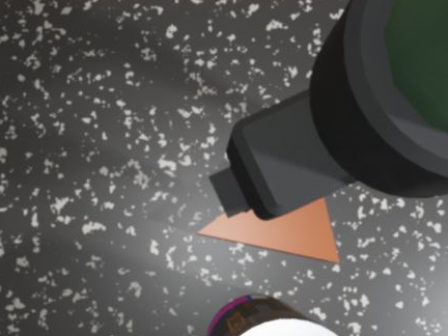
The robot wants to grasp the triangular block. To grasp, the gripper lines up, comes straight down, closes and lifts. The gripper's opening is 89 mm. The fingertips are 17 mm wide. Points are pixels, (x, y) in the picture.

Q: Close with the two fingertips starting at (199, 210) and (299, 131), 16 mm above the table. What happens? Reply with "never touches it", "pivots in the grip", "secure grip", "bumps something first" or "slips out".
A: never touches it
